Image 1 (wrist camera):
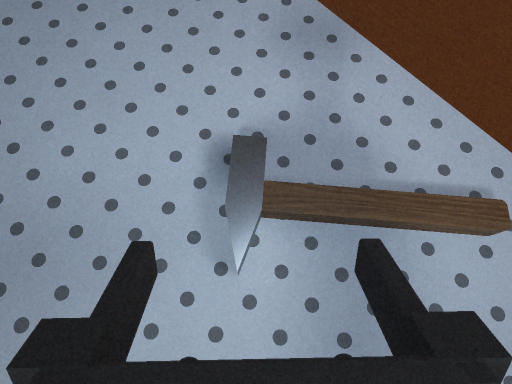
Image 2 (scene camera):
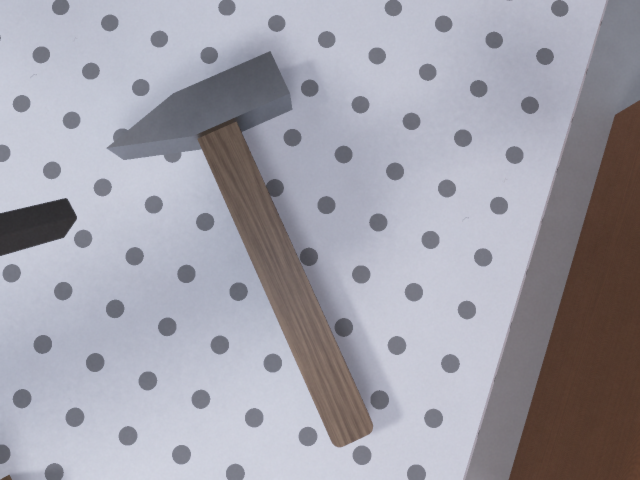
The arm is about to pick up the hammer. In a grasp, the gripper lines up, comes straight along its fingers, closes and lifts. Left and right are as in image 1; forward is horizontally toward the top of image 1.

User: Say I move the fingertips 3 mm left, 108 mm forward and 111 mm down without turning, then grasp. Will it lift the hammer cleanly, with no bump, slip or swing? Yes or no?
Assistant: Yes

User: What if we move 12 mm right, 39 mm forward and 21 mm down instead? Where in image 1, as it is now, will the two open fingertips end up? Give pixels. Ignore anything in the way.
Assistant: (197, 188) and (360, 187)

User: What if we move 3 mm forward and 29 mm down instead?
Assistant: (171, 262) and (338, 259)

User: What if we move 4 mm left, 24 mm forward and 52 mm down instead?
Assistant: (176, 231) and (319, 229)

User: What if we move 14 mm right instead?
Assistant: (188, 258) and (388, 256)
